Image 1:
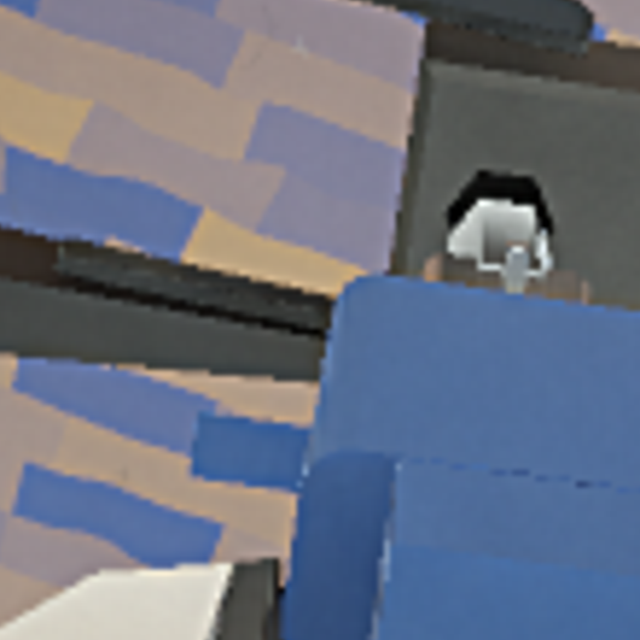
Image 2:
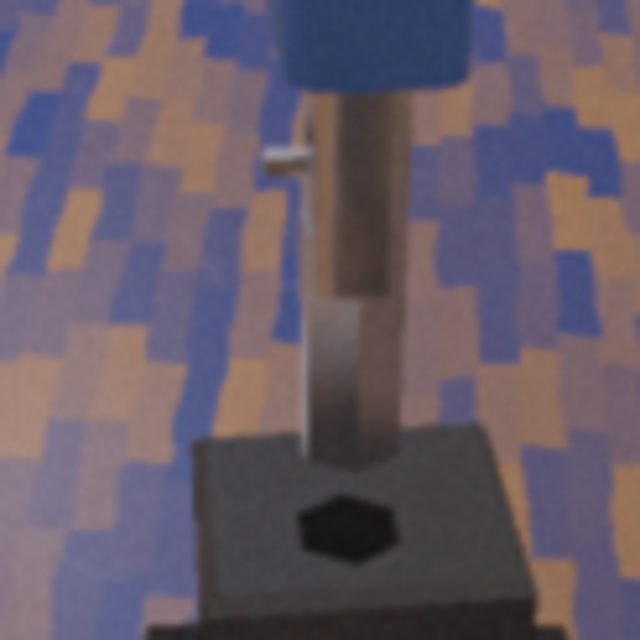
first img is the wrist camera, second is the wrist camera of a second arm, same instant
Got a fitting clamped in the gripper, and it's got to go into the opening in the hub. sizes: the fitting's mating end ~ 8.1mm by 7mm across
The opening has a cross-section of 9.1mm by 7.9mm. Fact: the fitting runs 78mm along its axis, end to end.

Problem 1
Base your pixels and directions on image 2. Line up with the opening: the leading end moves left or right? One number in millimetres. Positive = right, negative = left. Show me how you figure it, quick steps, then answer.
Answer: Leading end at (349, 443), opening at (348, 528)
Gap along the axis ≈ 8.7 mm
Pushed straight in, it lands at (346, 530)
Its miss has a component of 1.8 px left
Scale that way ≈ 12.61 px/mm
Offset = 1.8 / 12.61 = 0.1 mm
Answer: 0.1
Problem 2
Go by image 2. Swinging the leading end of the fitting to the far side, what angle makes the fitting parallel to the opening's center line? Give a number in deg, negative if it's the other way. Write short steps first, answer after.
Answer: If it were straight, the fitting would be seen about 53° from end-on
It's seen about 53° from end-on
Its back end leans 53 - 53 = 0°
Answer: 0
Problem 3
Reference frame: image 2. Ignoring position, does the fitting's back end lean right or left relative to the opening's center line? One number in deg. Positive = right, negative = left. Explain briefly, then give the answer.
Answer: Leading end at (349, 443)
30 mm back along its center line: (356, 82)
If it were straight, that would be at (360, 82)
The difference has a component of 3.5 px left
At about 15.14 px/mm, that's 3.5 / 15.14 = 0.2 mm
Its back end leans asin(0.2 / 30) = 0° that way
Answer: 0
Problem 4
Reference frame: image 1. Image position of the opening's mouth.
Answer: (499, 221)
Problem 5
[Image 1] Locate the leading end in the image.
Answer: (499, 246)
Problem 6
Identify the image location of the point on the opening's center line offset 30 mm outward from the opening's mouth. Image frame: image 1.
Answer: (506, 329)
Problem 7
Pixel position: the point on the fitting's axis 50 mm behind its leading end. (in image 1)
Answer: (514, 467)
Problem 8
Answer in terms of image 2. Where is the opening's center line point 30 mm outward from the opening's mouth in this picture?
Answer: (359, 194)
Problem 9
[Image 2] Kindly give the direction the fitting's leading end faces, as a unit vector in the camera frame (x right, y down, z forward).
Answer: [-0.01, 0.75, 0.67]
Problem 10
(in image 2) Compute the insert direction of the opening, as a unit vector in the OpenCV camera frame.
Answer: [-0.02, 0.74, 0.67]
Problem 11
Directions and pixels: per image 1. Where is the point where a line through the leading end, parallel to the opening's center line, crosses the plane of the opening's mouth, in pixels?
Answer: (497, 219)
